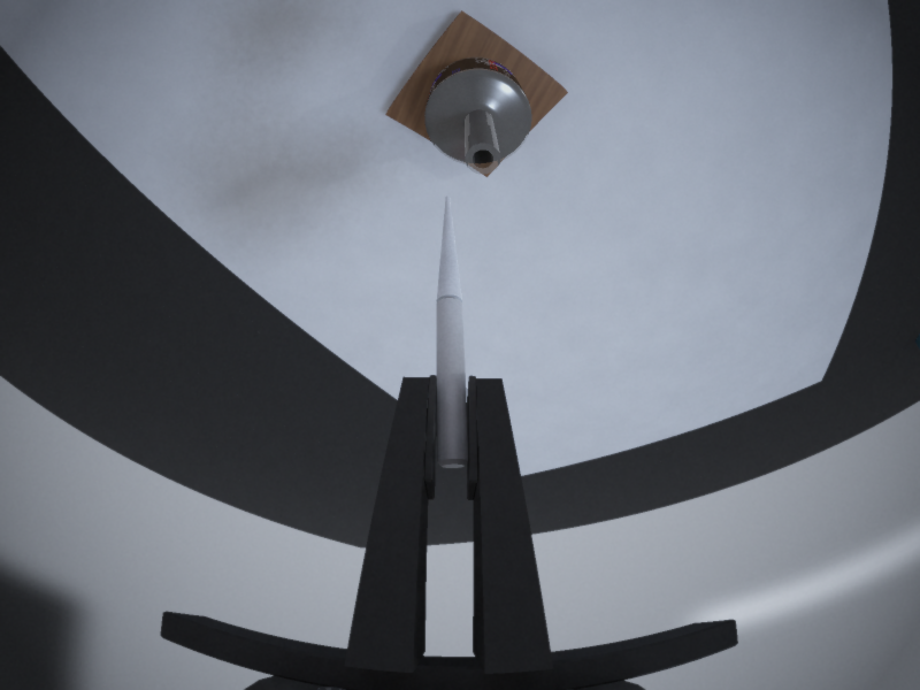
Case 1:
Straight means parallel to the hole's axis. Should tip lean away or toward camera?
away
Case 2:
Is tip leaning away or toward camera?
toward
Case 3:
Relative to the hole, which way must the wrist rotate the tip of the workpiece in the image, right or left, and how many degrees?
Right, 1.6 degrees
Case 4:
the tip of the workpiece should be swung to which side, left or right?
right
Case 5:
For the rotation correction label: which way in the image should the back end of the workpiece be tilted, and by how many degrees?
Left, 1.6°
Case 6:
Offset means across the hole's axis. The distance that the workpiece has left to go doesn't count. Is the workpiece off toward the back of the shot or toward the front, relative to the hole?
Toward the back
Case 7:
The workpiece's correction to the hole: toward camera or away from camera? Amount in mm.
Toward camera, 2 mm.
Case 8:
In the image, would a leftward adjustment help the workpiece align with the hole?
No
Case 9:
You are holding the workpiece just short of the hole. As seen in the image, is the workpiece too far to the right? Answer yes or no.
No
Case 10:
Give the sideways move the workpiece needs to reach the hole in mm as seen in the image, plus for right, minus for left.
+12 mm
